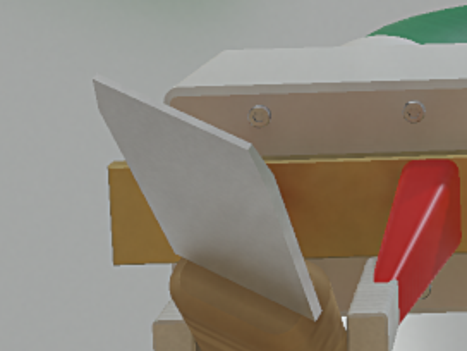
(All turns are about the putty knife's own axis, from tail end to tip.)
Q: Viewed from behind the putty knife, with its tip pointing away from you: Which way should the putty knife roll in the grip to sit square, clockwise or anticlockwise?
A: Clockwise

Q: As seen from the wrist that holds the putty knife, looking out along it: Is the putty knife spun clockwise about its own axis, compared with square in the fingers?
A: No

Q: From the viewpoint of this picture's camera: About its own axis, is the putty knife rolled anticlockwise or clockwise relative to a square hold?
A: Clockwise
